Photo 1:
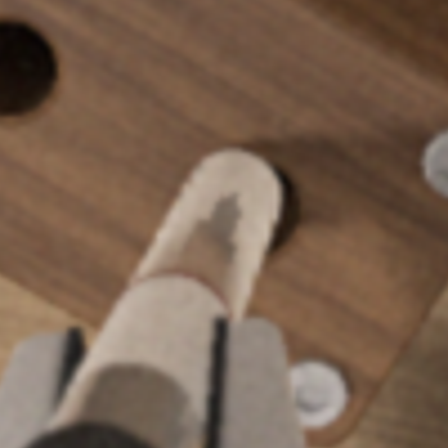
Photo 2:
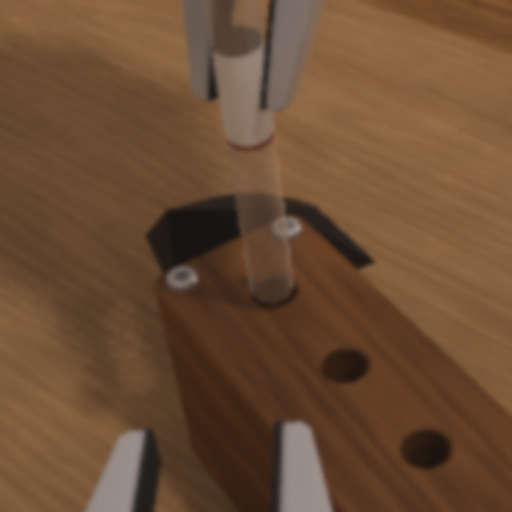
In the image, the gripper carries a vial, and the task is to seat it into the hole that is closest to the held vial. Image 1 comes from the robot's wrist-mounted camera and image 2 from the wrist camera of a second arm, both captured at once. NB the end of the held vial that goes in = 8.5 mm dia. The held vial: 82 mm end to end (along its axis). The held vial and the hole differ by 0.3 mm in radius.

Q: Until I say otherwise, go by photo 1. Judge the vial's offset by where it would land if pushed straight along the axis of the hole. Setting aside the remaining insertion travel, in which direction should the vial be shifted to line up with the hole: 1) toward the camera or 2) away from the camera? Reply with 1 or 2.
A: 2
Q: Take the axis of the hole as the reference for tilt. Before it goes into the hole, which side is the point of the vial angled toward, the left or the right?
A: It's angled toward the right.
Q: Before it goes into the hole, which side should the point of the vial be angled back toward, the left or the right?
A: It should be angled back toward the left.
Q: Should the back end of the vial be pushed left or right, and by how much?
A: Right, 3.0°
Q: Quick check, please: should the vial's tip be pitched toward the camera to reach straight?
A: Yes
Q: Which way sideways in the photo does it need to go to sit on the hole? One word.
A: right
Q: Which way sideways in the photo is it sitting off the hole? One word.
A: left
